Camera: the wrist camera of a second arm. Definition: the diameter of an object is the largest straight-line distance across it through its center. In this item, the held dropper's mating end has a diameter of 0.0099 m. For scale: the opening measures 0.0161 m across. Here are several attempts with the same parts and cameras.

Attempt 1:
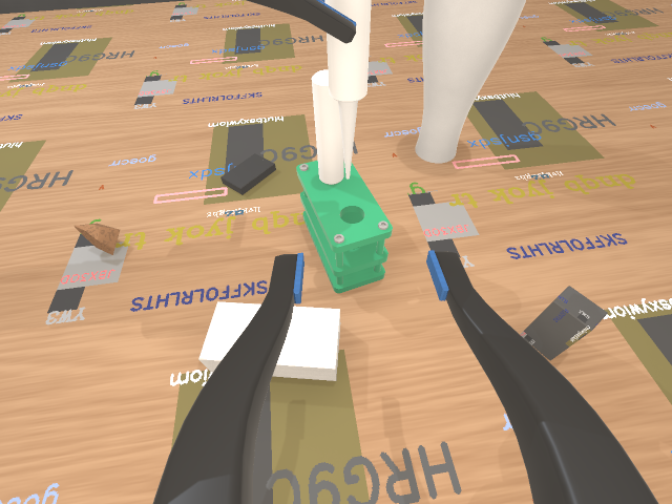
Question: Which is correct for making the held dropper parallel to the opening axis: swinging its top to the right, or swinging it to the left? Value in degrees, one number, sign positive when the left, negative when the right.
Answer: 0

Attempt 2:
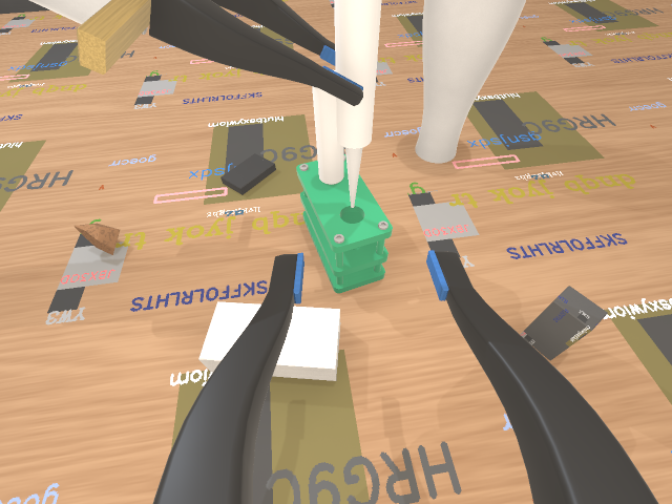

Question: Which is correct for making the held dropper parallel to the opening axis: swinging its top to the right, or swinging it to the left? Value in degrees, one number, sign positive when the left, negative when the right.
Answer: 0

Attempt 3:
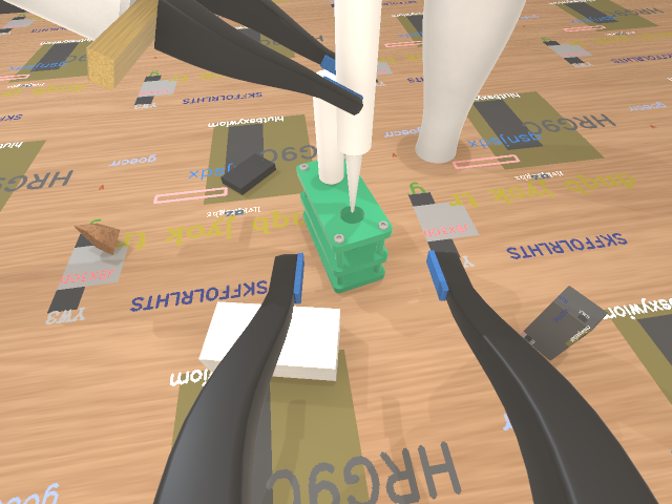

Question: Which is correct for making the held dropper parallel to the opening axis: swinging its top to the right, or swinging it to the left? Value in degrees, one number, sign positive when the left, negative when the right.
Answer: 0

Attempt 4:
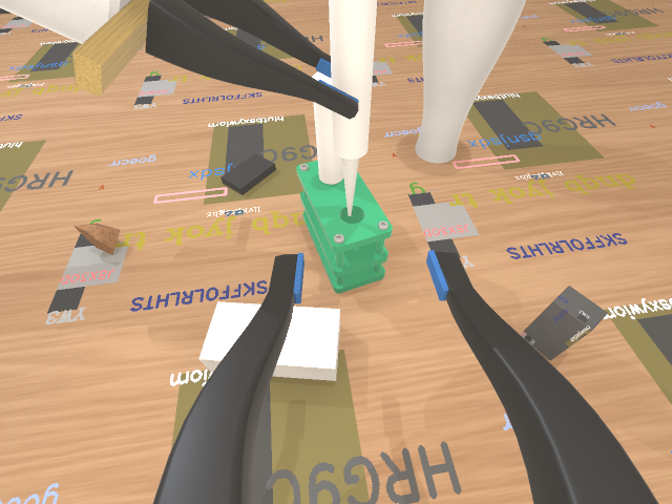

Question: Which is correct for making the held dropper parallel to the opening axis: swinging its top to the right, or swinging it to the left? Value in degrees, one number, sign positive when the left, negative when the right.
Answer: 0

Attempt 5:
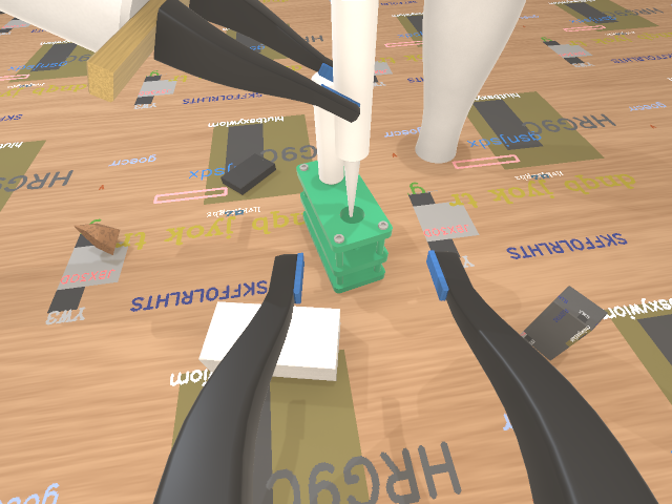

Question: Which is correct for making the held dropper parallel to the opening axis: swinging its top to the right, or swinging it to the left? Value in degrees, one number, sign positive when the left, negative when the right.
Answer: 0

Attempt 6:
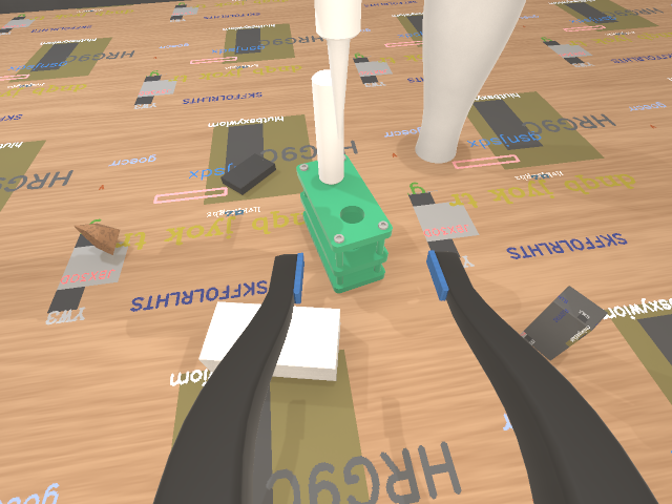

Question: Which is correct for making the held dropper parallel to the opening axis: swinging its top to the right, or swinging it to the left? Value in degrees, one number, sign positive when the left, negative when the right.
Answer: 0

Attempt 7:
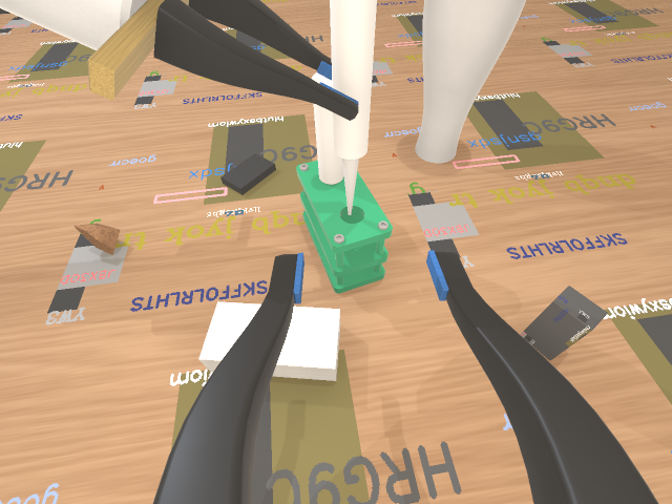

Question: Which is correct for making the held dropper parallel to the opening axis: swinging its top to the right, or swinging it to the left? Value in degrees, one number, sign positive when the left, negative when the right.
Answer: 0

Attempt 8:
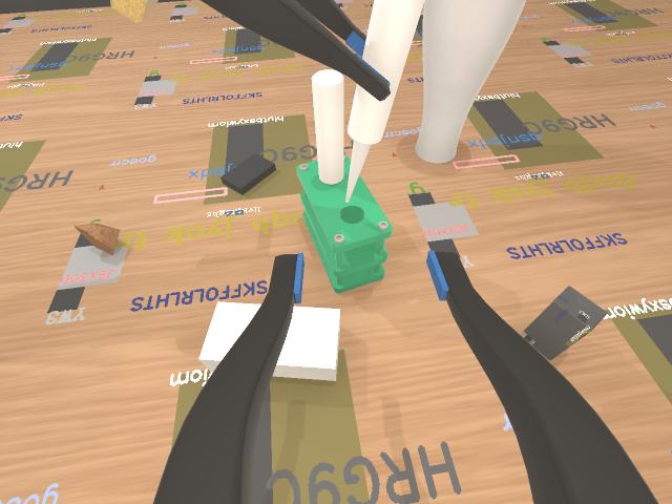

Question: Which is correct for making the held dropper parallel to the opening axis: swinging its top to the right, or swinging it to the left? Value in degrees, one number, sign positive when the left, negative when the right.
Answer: 10
